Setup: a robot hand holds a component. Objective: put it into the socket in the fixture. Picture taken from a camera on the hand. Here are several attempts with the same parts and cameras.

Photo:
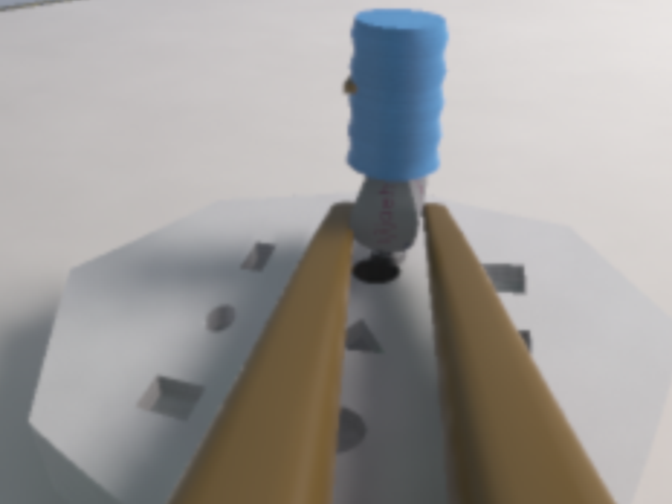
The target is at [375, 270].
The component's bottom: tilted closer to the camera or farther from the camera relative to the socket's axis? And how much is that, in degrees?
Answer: 0°
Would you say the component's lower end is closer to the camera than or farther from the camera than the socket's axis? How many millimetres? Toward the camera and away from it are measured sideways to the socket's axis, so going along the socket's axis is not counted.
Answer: 5.5 mm farther
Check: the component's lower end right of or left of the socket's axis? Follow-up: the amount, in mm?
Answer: 2.8 mm right
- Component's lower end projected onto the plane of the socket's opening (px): [387, 259]

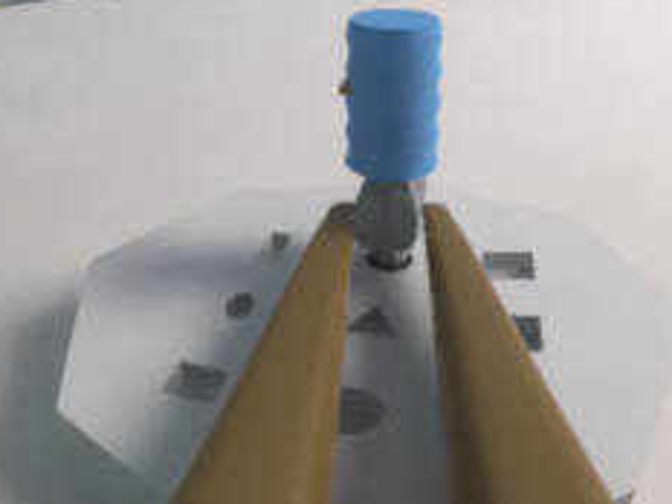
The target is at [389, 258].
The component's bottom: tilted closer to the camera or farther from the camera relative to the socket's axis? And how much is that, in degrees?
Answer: 0°
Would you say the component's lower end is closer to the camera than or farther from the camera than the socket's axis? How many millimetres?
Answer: 0.0 mm
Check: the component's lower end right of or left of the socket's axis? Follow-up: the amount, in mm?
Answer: 0.0 mm
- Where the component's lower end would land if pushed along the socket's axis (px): [389, 258]

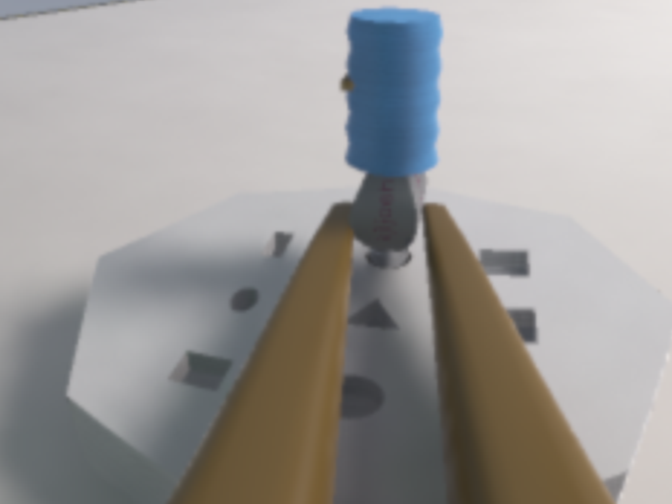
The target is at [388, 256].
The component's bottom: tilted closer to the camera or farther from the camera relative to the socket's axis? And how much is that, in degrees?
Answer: 2° closer
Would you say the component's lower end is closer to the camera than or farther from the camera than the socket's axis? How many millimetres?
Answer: 5.6 mm closer
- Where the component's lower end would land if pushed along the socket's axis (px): [388, 267]

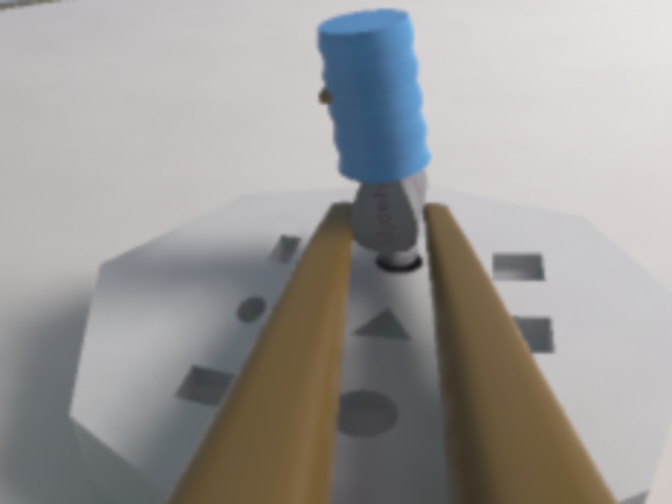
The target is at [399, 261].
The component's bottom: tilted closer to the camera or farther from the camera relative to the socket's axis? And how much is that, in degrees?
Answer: 1° farther
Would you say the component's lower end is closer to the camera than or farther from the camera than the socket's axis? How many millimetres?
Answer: 0.1 mm farther
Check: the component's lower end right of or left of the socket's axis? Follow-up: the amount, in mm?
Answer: 0.0 mm
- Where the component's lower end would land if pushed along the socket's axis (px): [399, 261]

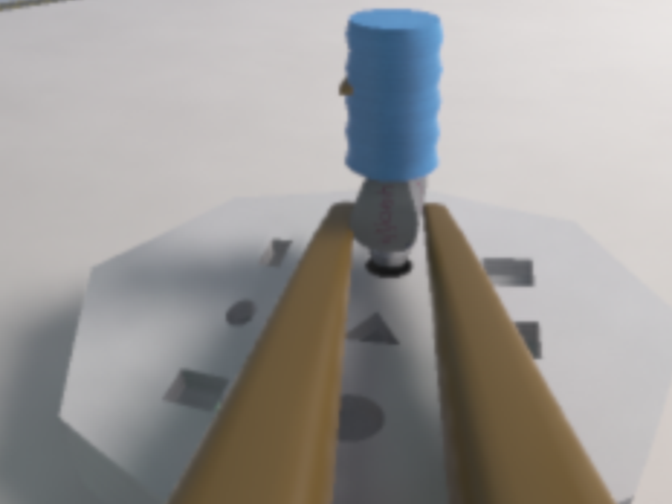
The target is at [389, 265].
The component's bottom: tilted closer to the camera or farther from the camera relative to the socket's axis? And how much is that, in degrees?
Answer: 0°
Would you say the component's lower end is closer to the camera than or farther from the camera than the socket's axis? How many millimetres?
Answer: 0.0 mm
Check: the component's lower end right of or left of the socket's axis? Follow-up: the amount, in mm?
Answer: 0.0 mm
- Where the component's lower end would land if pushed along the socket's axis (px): [389, 265]

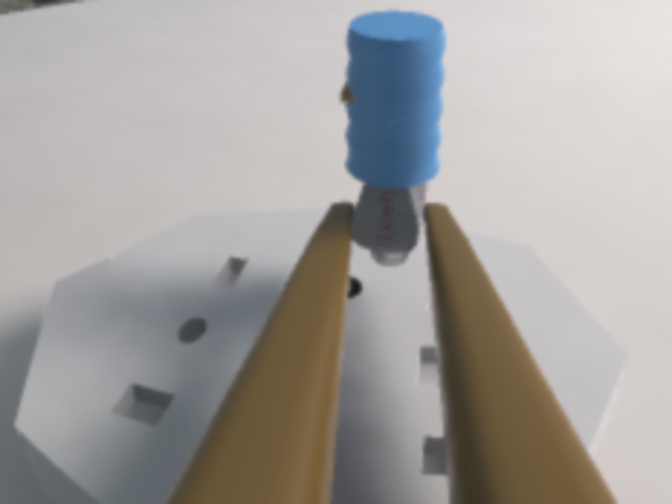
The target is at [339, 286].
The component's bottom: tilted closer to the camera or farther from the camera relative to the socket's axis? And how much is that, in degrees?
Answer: 4° farther
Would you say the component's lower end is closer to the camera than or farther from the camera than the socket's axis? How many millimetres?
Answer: 0.5 mm closer
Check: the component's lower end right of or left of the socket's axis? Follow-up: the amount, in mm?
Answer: 12.5 mm right
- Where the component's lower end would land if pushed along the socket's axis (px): [388, 288]

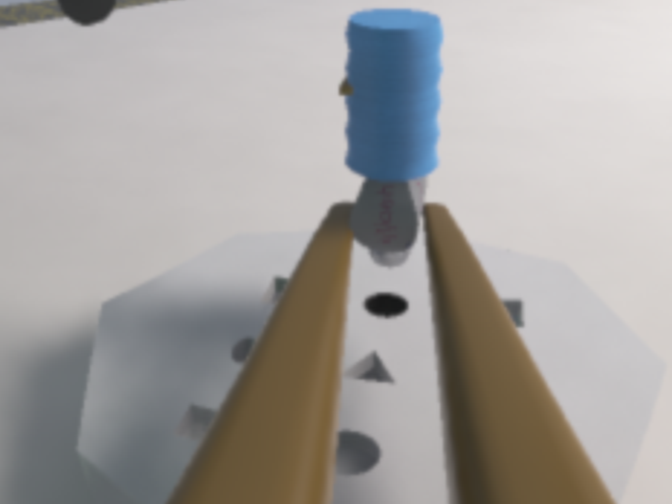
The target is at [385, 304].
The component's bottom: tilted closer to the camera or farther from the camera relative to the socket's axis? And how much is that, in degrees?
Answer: 1° farther
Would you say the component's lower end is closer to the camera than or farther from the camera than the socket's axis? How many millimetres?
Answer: 3.1 mm closer
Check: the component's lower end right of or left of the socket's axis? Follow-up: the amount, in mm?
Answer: 0.3 mm right
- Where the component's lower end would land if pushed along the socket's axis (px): [386, 311]

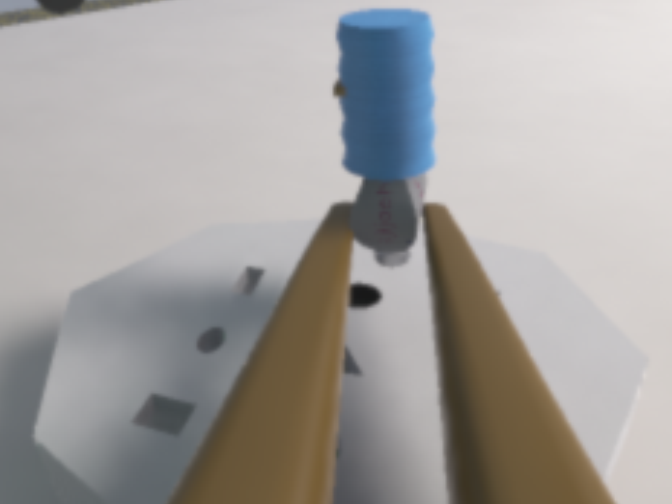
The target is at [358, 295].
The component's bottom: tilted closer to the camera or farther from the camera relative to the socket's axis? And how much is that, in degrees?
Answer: 0°
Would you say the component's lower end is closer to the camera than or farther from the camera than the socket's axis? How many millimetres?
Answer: 0.3 mm closer
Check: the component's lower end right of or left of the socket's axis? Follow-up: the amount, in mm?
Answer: 8.3 mm right
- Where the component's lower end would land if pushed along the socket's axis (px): [391, 296]
